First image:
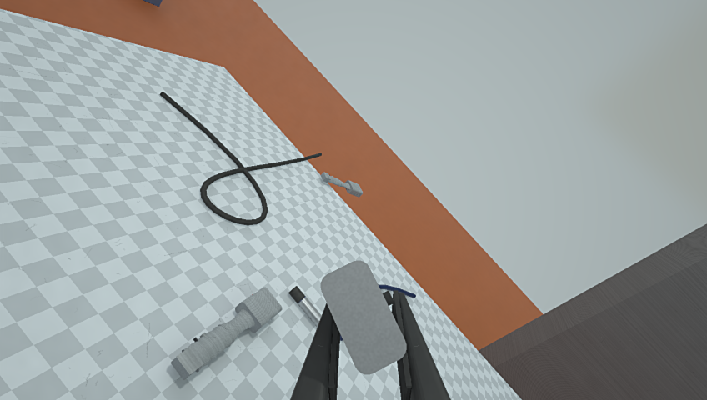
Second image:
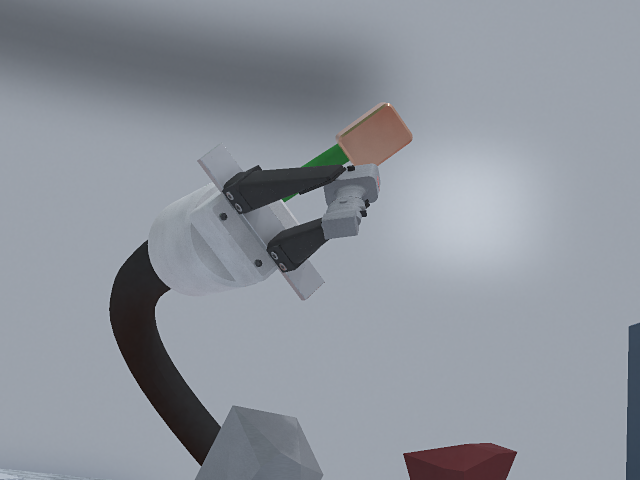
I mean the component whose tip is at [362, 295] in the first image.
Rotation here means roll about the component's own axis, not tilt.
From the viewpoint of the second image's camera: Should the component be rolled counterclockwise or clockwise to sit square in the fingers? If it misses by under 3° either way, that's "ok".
Counterclockwise

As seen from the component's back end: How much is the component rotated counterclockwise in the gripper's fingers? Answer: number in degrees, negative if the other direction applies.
26.0

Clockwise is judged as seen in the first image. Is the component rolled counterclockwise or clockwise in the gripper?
Counterclockwise

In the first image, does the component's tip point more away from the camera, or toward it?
Away
